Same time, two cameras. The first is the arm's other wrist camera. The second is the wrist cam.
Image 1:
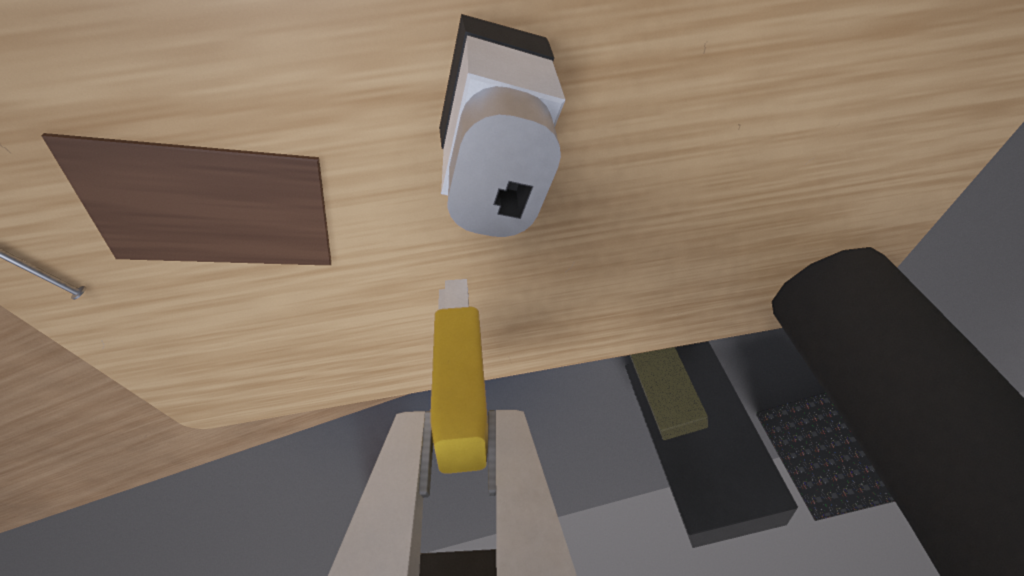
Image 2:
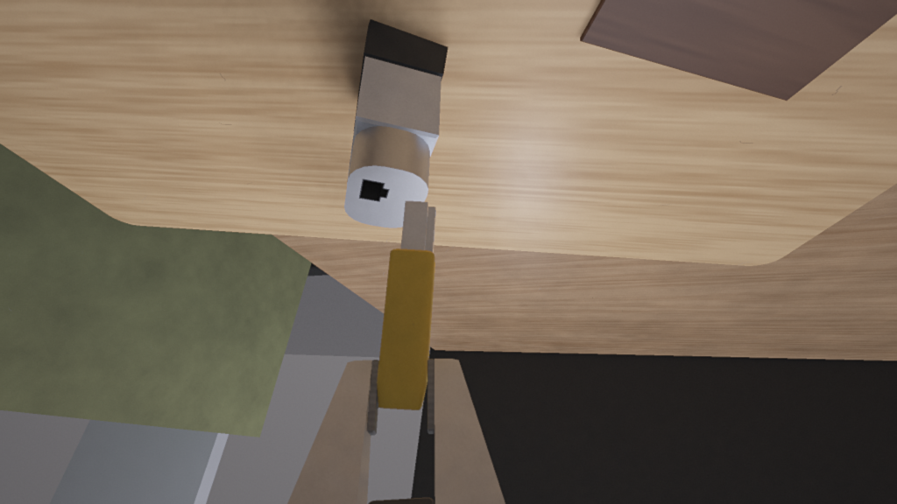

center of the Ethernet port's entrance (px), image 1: (514, 200)
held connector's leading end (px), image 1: (457, 294)
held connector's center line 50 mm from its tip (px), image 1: (460, 431)
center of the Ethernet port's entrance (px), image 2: (371, 190)
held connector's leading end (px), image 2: (417, 208)
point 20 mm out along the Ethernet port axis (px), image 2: (365, 238)
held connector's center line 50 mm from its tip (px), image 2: (403, 382)
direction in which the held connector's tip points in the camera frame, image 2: [0.06, -0.96, 0.27]
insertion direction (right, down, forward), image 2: [0.02, -0.90, 0.43]
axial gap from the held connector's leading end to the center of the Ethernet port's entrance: 19.8 mm
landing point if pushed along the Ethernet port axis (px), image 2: (421, 156)
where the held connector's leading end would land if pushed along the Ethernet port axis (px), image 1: (458, 251)
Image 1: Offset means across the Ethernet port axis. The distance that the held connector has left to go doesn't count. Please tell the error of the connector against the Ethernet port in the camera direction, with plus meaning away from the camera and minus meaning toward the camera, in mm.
+20.1 mm
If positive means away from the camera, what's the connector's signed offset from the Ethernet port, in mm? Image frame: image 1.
+20.1 mm
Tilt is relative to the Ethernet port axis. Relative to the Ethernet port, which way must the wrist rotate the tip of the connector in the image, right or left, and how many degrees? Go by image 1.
Right, 2 degrees
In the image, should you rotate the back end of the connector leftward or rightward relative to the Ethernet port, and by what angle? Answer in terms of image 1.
Leftward, 2°
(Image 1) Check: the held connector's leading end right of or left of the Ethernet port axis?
left
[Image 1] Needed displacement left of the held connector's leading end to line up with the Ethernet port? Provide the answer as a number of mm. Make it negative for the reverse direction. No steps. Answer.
-19.3
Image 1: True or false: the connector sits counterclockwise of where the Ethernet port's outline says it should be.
True.
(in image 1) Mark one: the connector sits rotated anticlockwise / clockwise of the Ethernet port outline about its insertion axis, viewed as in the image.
anticlockwise
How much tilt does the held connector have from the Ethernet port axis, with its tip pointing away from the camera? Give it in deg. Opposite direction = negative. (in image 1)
9
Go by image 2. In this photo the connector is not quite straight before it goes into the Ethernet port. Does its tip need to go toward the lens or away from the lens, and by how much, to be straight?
Away from the lens, 10°
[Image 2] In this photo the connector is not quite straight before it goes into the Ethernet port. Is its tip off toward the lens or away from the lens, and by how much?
Toward the lens, 10°
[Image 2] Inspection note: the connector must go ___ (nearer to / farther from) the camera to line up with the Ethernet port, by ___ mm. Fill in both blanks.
Farther from, 23.0 mm
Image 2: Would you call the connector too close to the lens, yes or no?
Yes
